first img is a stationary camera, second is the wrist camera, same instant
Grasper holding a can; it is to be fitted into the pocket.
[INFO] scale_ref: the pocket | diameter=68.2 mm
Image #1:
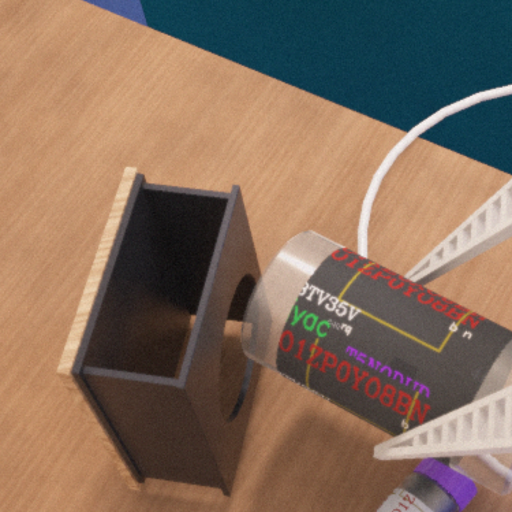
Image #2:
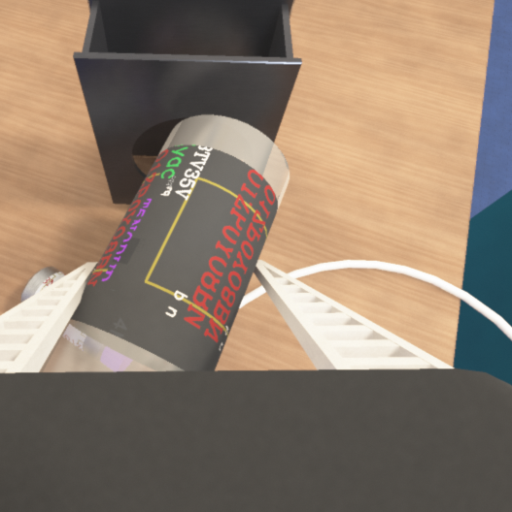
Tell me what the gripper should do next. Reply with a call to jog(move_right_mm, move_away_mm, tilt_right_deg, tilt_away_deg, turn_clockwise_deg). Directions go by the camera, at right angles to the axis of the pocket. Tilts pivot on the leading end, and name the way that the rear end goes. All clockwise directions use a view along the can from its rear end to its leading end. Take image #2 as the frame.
jog(-19.3, 22.2, 21, 0, 0)
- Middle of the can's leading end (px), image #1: (278, 292)
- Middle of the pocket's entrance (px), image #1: (239, 347)
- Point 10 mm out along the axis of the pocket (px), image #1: (261, 350)
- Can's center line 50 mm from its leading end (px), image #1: (375, 343)
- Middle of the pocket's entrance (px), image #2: (191, 160)
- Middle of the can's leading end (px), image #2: (228, 160)
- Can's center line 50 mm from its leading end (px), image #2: (188, 244)
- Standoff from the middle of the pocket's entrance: 17 mm
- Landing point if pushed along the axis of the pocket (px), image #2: (227, 133)
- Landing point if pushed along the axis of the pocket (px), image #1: (241, 288)
